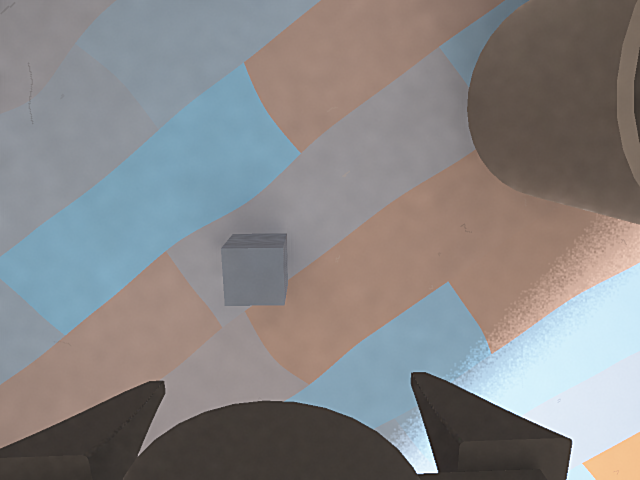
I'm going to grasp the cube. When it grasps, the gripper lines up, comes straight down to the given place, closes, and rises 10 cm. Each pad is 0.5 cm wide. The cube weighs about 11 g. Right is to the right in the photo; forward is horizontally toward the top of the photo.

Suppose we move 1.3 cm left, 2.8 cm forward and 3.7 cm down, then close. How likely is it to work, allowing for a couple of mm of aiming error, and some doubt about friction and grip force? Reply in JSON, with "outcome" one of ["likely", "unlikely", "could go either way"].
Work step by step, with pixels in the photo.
Open fingertips: (159, 269) and (361, 263)
Their height above the table: 0.9 cm
Way in: clear.
The fingers overlap it by 1.3 cm from their tips.
Width at the pads: 2.2 cm
Once gripped, the pads press on it head-on.
Weight: about 11 g
Center of mass: (257, 267), 0.0 cm horizontally from the middle of where it's gripped
The pads can hold that.
Answer: {"outcome": "likely"}
